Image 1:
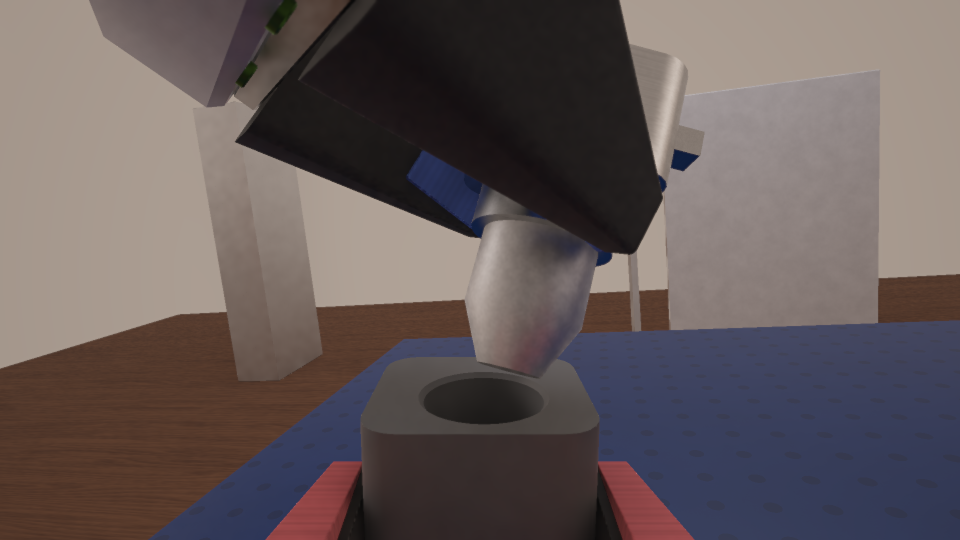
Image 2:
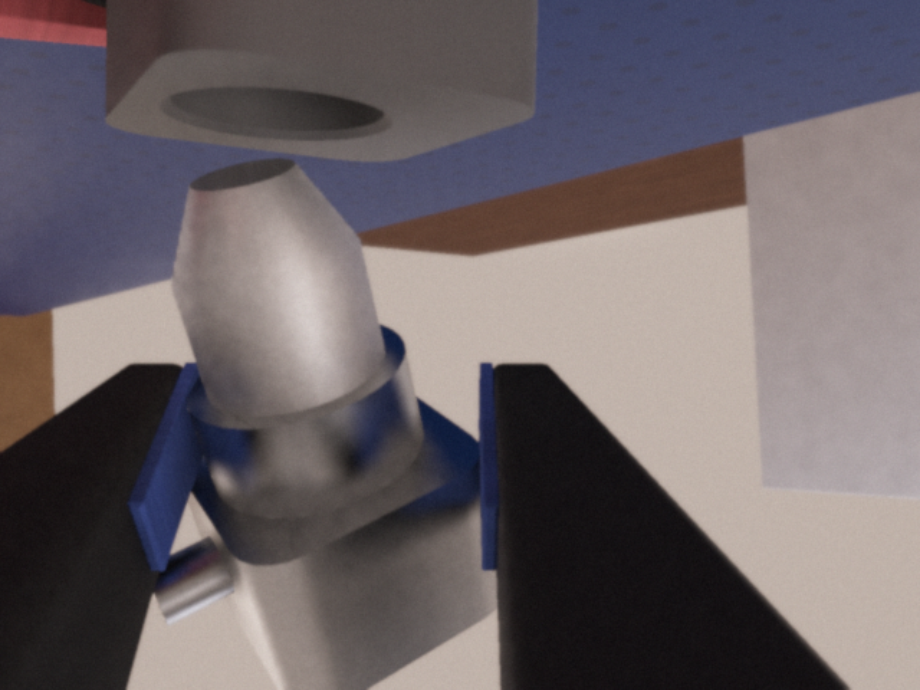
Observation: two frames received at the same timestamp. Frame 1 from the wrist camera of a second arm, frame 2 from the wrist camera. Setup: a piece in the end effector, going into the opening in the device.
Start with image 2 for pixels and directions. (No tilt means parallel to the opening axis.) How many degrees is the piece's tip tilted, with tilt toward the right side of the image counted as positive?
-16°
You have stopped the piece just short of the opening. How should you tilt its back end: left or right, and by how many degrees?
Left, 16°
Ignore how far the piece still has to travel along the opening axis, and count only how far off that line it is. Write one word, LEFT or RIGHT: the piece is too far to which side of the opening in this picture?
LEFT
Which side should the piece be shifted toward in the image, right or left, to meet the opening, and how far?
Right, 4 mm
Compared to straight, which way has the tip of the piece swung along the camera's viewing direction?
Toward the camera
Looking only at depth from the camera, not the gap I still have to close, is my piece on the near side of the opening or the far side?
It's on the far side.
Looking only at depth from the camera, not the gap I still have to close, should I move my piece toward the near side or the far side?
Toward the near side.
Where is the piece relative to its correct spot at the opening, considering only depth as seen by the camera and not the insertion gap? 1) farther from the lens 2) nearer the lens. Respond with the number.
1
